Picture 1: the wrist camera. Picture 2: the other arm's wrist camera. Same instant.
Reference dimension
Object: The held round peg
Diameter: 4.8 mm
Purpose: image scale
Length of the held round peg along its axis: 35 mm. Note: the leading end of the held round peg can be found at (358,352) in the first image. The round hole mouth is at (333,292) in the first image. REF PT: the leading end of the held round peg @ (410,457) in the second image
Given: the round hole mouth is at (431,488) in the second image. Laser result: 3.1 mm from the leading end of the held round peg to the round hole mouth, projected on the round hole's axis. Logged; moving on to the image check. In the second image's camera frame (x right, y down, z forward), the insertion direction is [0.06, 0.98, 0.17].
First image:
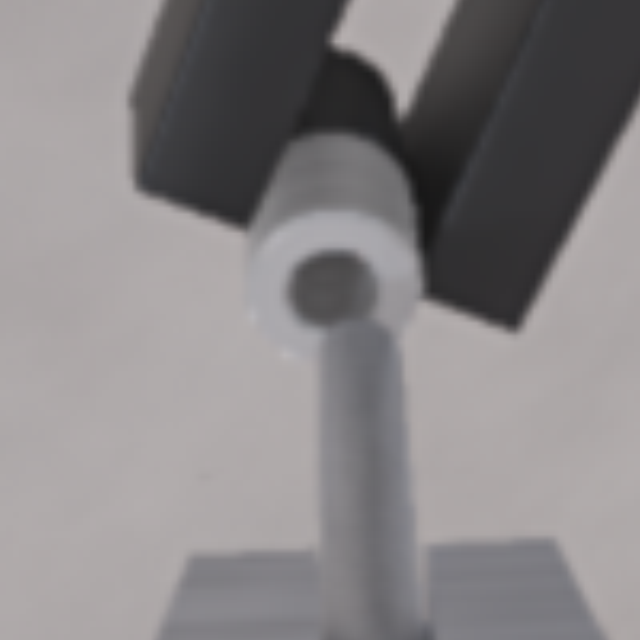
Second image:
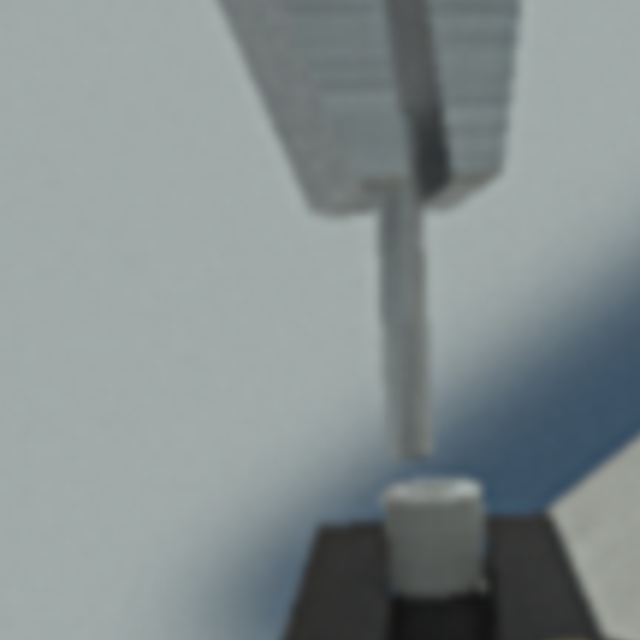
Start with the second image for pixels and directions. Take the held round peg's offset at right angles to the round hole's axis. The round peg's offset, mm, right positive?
-2.0 mm
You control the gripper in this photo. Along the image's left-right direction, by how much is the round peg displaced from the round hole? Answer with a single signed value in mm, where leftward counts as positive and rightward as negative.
+2.0 mm
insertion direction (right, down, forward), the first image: [-0.08, -0.30, 0.95]
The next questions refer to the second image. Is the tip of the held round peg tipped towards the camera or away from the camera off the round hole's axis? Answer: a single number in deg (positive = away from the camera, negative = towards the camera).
0
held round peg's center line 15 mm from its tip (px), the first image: (366,512)
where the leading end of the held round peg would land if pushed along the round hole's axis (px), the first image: (356,323)
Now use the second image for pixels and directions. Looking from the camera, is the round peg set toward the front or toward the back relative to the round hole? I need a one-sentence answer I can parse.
It is set toward the back.
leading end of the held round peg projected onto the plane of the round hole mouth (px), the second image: (412,487)
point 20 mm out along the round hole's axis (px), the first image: (348,501)
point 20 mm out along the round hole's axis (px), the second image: (420,290)
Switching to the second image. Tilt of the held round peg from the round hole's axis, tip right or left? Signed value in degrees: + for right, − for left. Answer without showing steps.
-1
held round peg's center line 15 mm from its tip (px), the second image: (403,309)
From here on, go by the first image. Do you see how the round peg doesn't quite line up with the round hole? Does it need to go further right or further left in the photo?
It needs to go further left.
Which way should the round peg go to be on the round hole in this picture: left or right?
left
